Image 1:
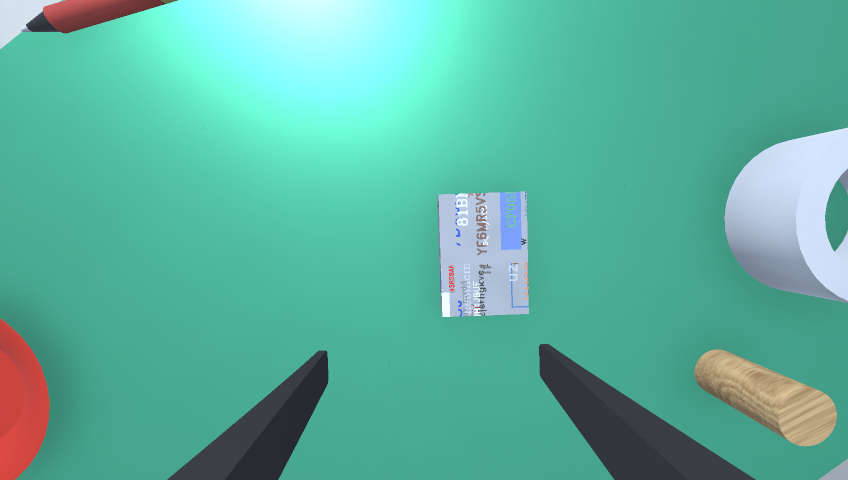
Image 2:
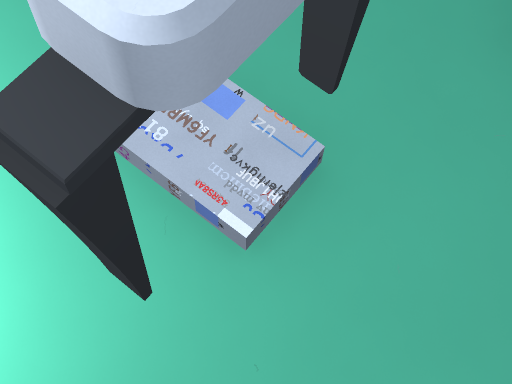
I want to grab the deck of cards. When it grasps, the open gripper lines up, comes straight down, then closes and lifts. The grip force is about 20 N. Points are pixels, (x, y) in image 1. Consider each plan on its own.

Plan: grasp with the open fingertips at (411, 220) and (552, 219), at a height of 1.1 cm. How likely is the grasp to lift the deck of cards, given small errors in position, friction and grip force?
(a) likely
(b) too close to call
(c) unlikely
a

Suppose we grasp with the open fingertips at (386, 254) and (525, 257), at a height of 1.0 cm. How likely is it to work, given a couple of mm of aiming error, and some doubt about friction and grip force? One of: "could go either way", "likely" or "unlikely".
could go either way

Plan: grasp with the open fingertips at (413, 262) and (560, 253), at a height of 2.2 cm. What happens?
The fingers miss it, and close on air.

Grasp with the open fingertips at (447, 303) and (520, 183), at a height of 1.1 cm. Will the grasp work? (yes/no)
no

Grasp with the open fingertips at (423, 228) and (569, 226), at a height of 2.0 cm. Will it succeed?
No

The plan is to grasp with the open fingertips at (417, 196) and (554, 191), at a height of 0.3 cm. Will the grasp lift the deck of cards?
Yes

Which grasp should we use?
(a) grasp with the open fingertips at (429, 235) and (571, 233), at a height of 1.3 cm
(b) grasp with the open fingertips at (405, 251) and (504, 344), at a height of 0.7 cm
(a)

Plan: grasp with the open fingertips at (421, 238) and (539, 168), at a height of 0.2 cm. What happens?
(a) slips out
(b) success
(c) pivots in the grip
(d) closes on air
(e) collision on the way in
a

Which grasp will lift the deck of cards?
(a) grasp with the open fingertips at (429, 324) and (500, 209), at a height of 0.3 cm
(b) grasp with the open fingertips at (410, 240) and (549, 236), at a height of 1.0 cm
(b)

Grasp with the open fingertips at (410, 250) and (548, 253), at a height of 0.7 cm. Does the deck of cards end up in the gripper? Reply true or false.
true

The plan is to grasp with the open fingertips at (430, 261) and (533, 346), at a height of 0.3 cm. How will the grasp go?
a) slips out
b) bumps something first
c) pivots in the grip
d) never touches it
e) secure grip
a

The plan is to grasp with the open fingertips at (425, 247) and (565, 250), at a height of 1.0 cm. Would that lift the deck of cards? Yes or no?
Yes
